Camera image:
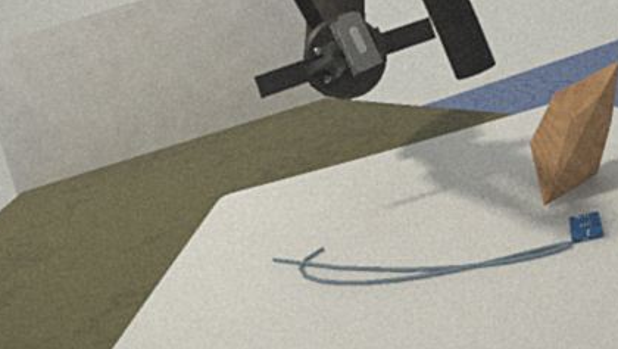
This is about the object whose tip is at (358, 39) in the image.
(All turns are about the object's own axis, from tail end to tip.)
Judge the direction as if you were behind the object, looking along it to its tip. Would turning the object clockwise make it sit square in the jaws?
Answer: no
